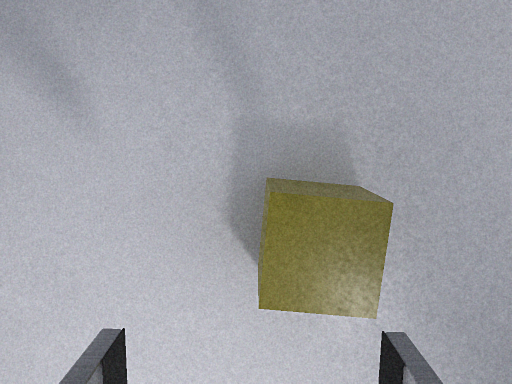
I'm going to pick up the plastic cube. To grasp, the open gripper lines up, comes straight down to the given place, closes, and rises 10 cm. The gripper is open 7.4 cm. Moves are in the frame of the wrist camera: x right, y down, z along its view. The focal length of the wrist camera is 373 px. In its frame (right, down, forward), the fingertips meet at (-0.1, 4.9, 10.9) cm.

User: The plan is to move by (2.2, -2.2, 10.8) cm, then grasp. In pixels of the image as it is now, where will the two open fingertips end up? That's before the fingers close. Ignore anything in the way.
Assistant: (229, 236) and (356, 238)

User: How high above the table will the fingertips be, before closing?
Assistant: 2.1 cm

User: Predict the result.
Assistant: A finger hits the plastic cube on the way in.

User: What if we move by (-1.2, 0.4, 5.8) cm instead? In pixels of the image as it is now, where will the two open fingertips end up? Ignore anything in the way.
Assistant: (143, 308) and (309, 310)

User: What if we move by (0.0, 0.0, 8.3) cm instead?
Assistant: (182, 286) and (326, 287)
